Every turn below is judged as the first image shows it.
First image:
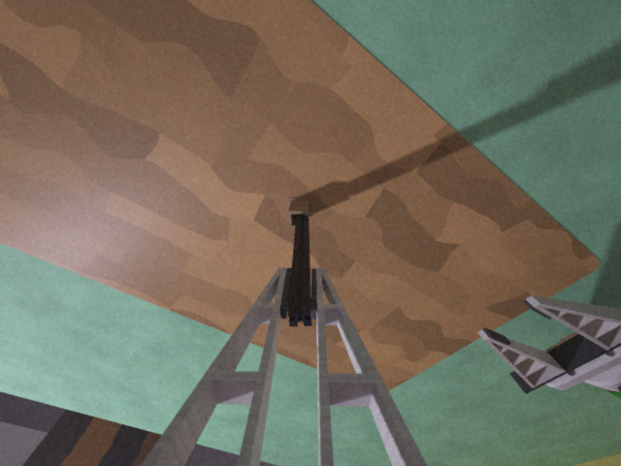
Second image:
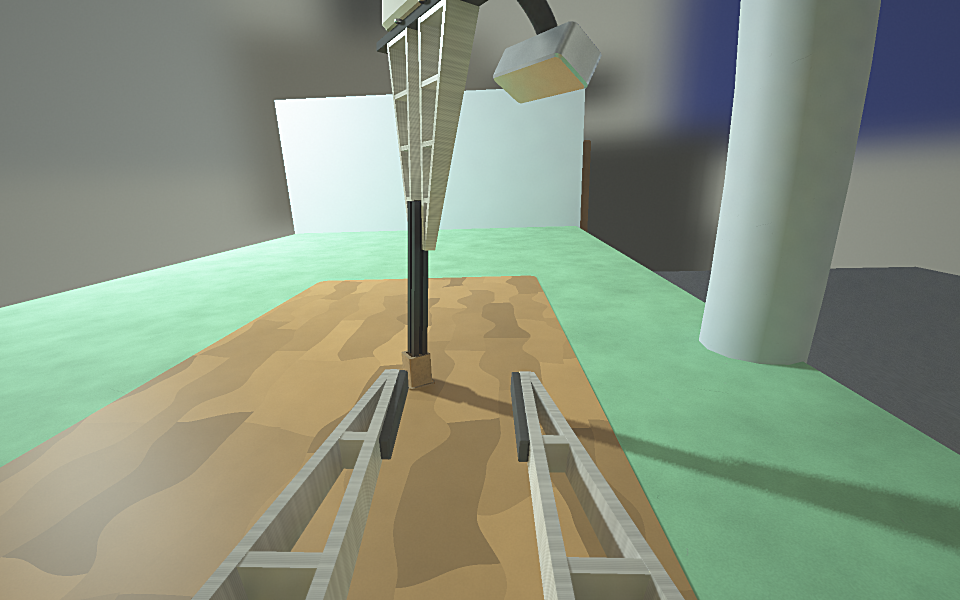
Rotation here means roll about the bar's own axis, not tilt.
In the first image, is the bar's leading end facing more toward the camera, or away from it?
away
